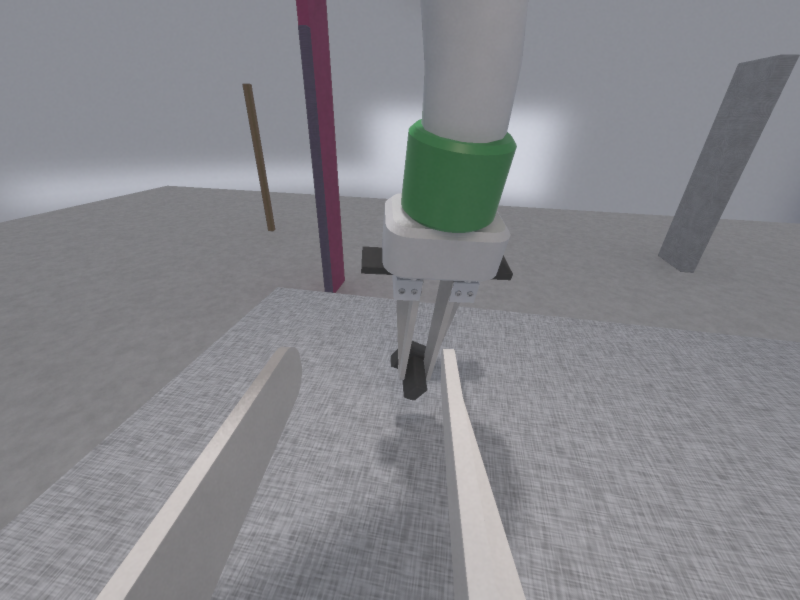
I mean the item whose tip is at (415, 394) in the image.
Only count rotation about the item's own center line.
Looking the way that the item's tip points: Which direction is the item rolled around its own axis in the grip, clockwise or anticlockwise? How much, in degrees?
anticlockwise, 27°
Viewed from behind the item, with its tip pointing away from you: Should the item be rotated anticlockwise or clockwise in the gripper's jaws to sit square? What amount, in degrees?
clockwise, 27°
